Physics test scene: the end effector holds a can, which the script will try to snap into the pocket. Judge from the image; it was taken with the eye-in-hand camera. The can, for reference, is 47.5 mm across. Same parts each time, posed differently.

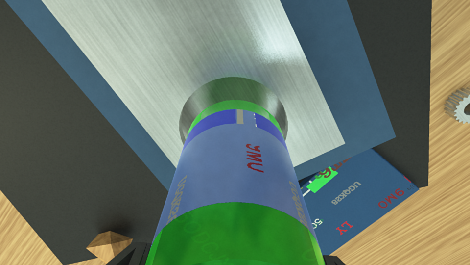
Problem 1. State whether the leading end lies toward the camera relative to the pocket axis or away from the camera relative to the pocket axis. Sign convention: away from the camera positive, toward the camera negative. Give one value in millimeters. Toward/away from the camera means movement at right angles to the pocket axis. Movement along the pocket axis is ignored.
+2.9
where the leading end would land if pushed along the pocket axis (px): (235, 134)

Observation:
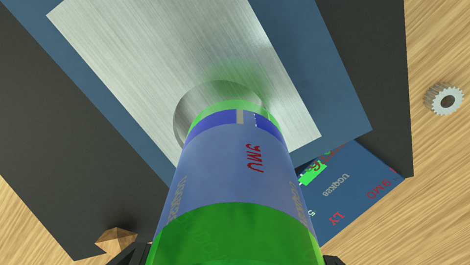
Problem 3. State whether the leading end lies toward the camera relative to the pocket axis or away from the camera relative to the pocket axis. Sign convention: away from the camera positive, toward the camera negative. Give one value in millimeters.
-4.5
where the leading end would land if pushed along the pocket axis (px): (235, 121)

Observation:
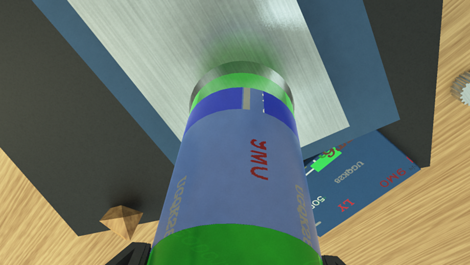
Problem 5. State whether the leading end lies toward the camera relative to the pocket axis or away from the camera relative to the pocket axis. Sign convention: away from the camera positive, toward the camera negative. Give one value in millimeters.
-8.1
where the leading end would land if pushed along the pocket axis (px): (241, 98)

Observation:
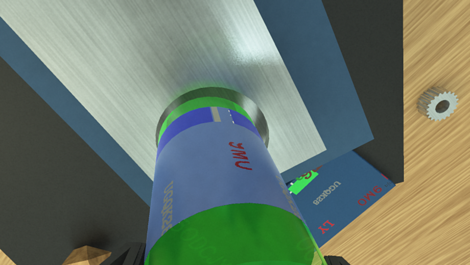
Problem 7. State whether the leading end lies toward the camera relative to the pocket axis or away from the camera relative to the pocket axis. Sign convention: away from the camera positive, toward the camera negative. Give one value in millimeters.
-1.7
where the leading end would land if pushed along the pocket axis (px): (208, 138)

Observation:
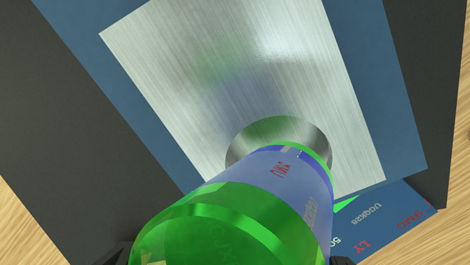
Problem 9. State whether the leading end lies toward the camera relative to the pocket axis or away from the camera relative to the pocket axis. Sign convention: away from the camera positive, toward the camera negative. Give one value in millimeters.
+6.7
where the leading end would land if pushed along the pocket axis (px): (282, 174)

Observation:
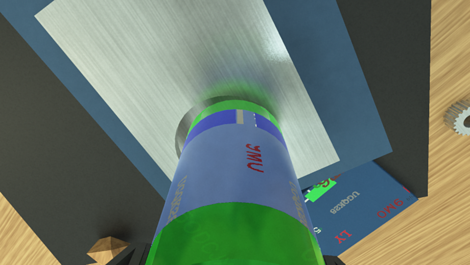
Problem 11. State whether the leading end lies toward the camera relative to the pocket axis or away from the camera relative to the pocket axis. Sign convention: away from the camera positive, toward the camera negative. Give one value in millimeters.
-5.8
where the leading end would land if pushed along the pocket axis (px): (235, 137)

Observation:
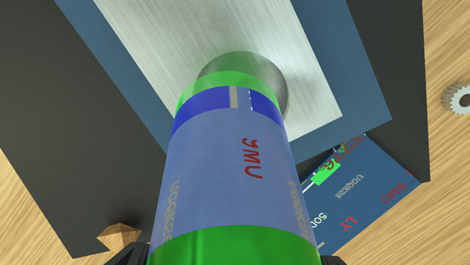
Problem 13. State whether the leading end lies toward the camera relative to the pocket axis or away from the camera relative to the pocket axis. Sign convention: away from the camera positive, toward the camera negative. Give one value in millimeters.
-2.8
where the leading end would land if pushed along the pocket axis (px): (230, 95)
